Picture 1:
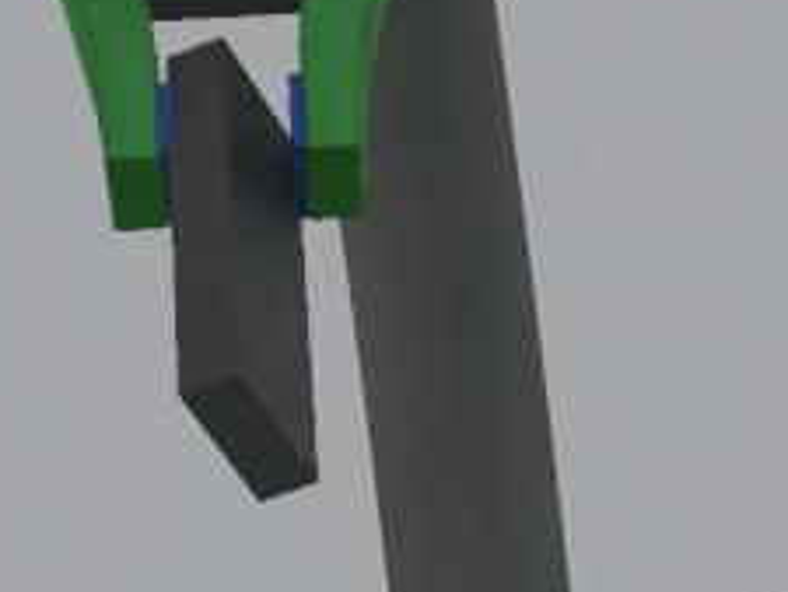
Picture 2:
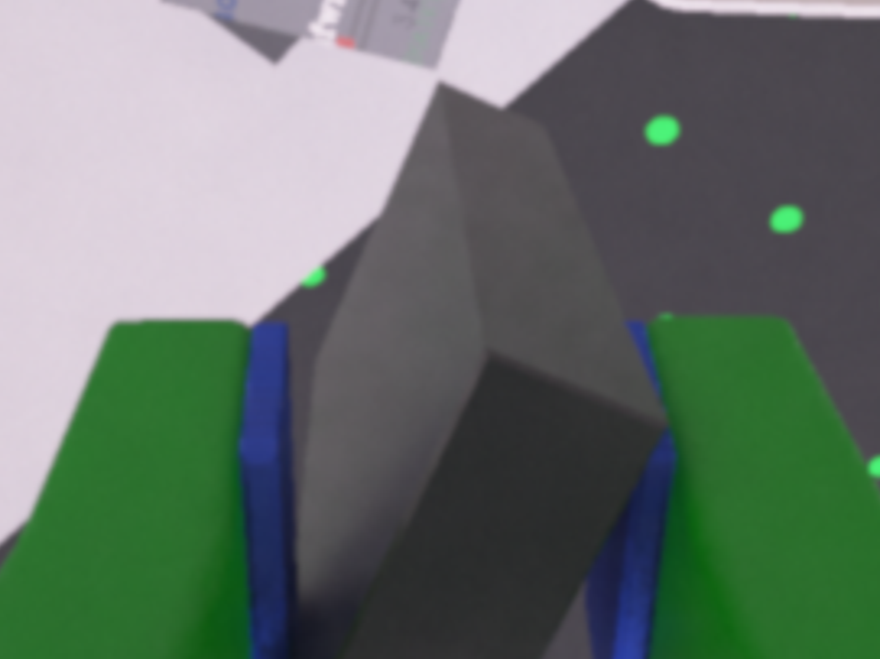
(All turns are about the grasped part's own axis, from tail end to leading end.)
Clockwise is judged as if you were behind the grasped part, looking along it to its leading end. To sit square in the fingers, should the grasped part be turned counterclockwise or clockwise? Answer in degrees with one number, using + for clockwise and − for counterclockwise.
-23
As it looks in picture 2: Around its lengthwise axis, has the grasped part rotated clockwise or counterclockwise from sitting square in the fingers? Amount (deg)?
clockwise, 23°
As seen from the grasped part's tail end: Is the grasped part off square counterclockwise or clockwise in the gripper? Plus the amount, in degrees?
clockwise, 23°
